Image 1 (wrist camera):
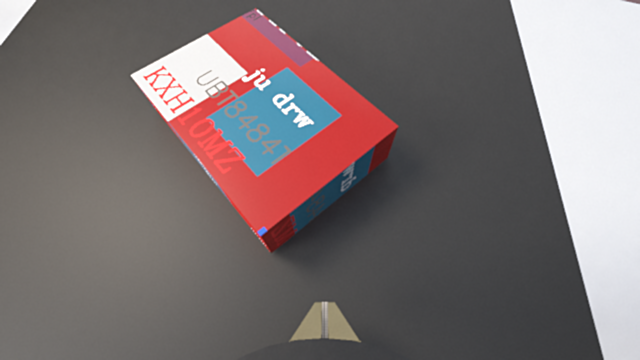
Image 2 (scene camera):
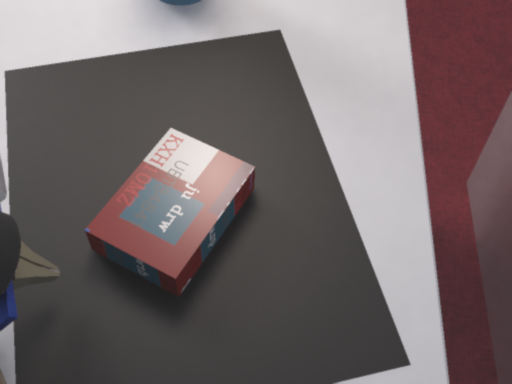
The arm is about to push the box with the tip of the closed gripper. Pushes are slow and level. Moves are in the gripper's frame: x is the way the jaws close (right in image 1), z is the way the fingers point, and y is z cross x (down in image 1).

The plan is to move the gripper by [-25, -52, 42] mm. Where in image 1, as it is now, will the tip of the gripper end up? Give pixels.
[270, 150]

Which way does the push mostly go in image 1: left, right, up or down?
up

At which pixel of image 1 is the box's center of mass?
[262, 117]

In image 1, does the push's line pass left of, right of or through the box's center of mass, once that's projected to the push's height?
Through it

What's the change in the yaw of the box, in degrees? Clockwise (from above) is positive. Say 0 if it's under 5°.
0

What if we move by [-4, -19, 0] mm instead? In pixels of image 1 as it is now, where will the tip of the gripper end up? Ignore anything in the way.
[311, 261]

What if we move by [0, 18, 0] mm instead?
[324, 353]
